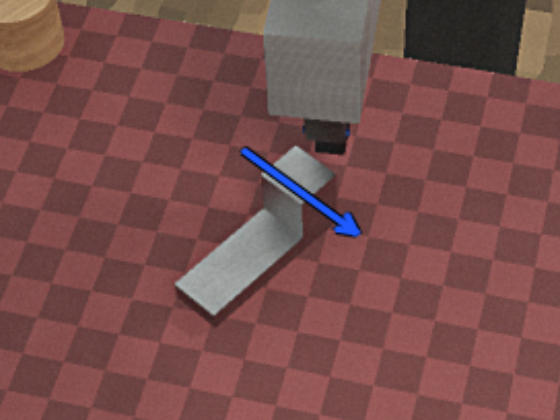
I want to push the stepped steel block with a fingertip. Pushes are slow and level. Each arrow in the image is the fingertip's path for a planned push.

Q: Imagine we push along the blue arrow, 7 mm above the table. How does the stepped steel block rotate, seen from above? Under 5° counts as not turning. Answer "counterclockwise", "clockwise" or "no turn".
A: clockwise
